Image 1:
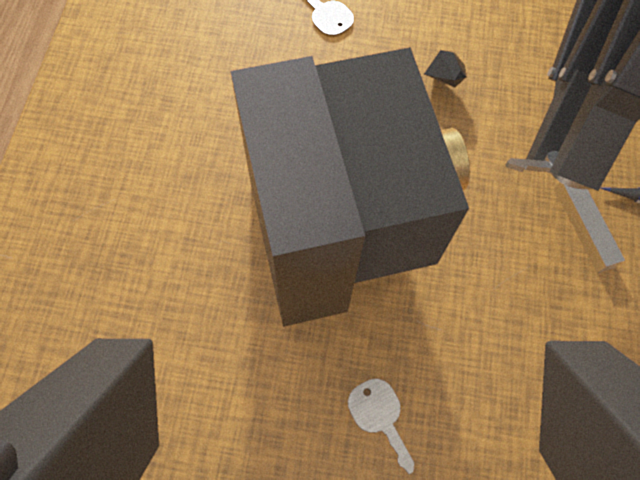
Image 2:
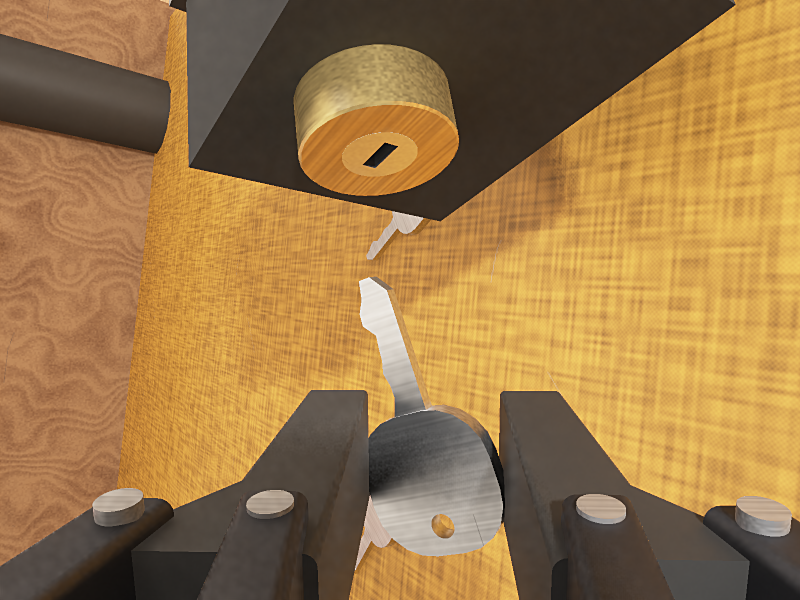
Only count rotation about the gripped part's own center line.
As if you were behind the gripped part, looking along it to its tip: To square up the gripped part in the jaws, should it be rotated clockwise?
Yes
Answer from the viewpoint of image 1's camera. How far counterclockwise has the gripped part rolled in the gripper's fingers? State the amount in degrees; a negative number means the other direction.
-25
